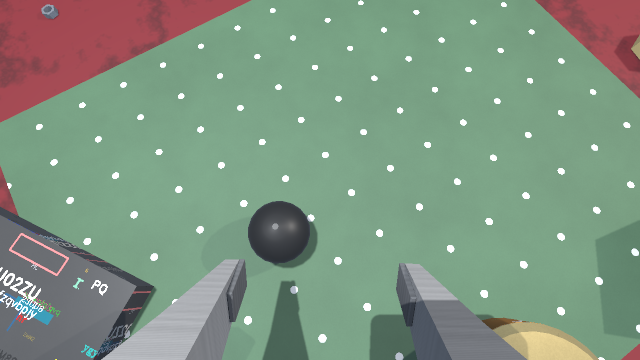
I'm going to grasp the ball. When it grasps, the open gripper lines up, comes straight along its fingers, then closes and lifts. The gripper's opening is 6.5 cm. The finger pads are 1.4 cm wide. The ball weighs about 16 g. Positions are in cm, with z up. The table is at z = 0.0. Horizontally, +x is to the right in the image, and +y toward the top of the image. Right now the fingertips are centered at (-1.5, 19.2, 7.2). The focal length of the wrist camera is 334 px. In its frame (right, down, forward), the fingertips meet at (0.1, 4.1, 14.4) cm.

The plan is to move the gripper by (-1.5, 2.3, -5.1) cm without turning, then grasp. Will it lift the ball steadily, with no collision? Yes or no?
Yes

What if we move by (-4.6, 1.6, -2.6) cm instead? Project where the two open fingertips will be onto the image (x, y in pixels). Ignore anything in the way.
(170, 243) and (294, 246)

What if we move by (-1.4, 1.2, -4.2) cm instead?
(239, 252) and (354, 255)

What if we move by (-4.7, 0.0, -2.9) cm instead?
(166, 274) and (293, 277)

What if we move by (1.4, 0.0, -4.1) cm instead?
(287, 275) and (406, 278)
